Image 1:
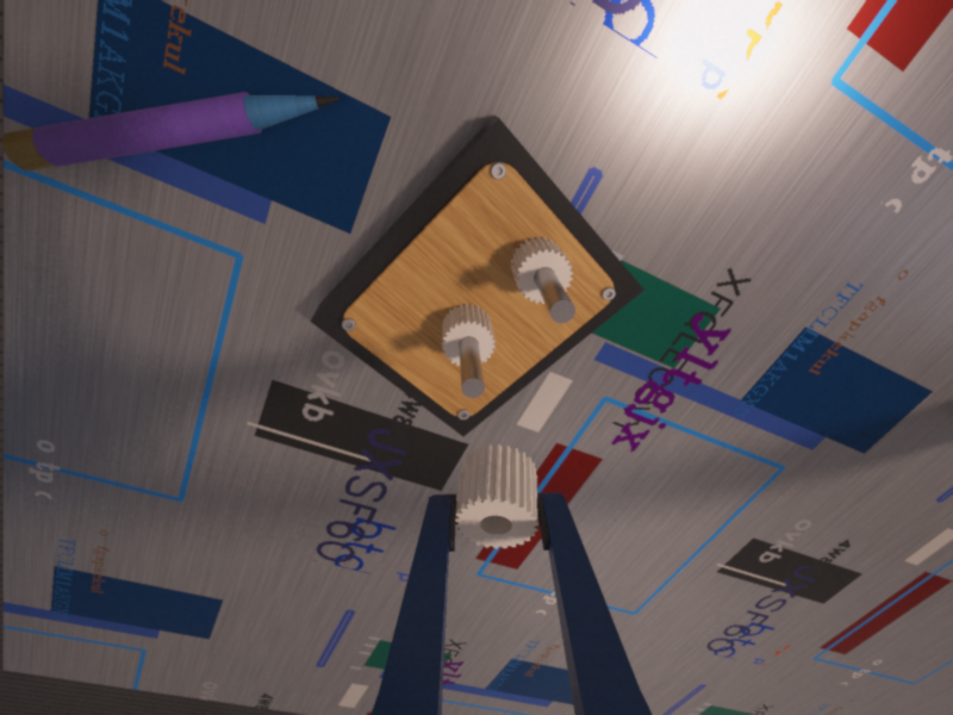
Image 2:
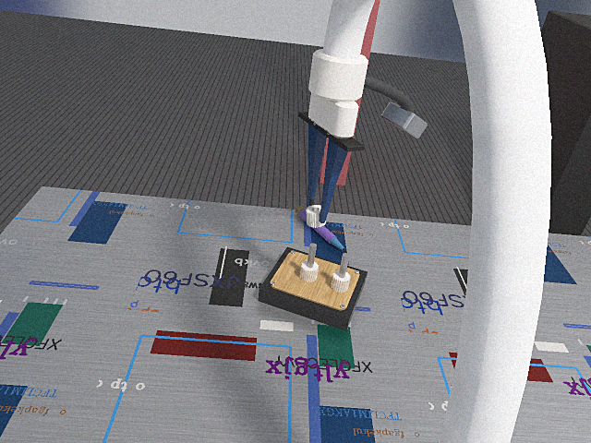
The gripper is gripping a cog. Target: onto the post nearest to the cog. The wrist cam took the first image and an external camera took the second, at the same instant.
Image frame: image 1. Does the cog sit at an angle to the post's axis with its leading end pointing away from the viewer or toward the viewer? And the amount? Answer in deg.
6.4 deg toward

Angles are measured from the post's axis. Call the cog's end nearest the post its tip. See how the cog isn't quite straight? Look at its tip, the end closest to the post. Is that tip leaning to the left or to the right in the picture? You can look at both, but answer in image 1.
Right

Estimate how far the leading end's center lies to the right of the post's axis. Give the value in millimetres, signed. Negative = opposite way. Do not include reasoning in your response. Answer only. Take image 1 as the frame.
5.7

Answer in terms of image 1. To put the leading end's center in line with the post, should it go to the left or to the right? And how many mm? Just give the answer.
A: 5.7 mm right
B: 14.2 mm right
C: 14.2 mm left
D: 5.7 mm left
D

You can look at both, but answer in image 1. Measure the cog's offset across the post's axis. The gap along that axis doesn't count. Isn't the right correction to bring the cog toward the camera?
Yes
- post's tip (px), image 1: (473, 388)
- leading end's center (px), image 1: (498, 470)
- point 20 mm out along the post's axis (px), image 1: (475, 417)
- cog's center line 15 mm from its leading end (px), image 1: (496, 508)
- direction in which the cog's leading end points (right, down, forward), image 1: [0.07, -0.60, 0.80]
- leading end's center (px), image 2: (316, 222)
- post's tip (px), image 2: (313, 245)
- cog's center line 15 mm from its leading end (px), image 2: (315, 213)
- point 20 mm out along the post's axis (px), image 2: (315, 233)
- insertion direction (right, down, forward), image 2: [-0.11, 0.83, 0.55]
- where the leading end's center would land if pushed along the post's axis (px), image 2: (312, 248)
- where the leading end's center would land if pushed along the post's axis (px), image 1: (487, 398)
